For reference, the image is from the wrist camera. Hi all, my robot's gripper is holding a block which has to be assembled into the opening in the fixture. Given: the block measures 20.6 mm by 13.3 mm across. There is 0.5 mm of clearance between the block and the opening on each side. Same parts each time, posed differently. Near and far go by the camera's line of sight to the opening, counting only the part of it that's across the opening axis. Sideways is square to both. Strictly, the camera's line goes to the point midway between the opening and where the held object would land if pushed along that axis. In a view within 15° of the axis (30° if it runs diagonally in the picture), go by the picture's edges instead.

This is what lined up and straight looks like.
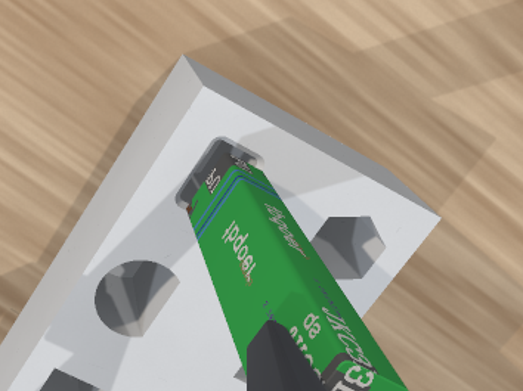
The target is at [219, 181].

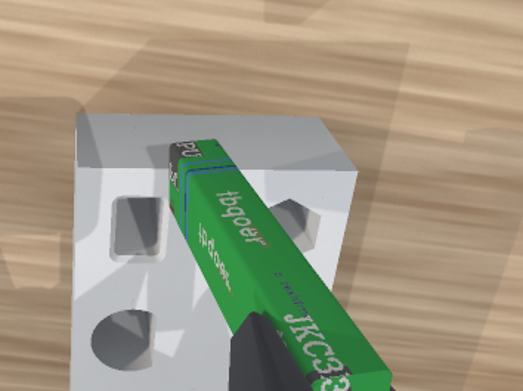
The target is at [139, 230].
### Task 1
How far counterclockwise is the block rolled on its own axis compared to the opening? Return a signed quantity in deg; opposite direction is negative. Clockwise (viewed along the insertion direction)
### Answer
3.7

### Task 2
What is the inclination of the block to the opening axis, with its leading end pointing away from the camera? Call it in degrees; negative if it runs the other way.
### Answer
1.3

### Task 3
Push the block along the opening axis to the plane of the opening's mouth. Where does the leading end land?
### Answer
[185, 151]

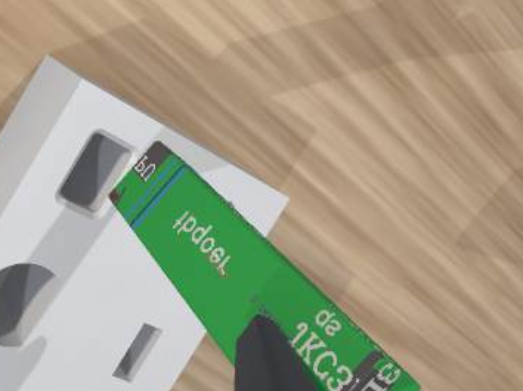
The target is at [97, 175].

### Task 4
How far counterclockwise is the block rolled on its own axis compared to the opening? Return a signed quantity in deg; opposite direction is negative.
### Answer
-8.6

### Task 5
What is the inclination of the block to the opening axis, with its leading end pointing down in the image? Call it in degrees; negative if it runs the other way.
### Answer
-5.9

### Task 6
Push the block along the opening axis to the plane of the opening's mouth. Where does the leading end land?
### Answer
[127, 162]

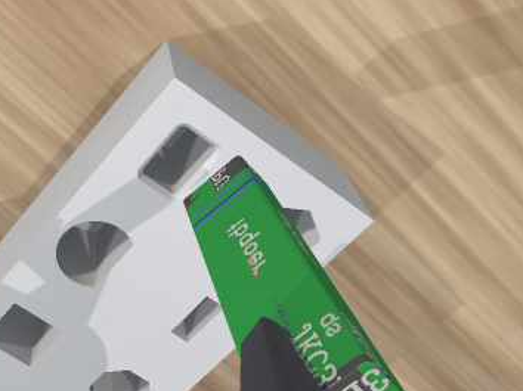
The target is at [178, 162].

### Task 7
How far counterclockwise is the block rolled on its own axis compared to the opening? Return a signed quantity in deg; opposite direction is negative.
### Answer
-10.4

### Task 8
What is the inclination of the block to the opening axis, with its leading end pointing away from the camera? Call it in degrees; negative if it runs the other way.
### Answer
4.6

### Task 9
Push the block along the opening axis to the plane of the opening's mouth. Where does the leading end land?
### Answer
[212, 147]
